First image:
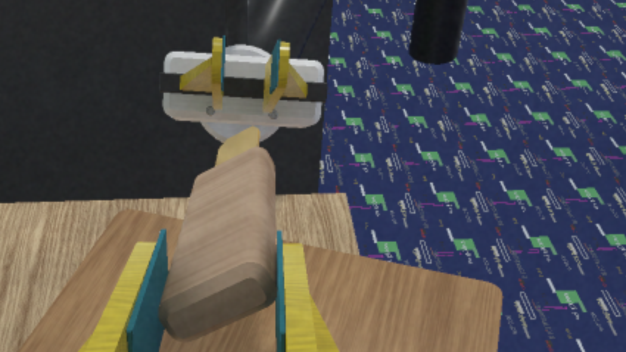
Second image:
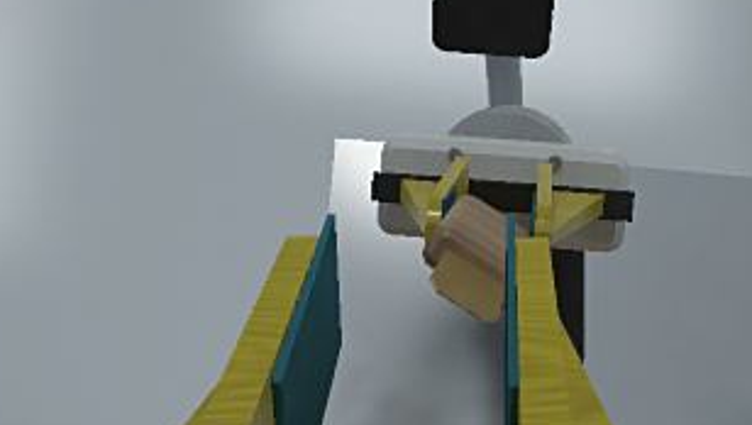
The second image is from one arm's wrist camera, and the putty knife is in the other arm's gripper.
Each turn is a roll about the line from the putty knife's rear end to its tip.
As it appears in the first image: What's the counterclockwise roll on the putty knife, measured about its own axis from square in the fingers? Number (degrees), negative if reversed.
28
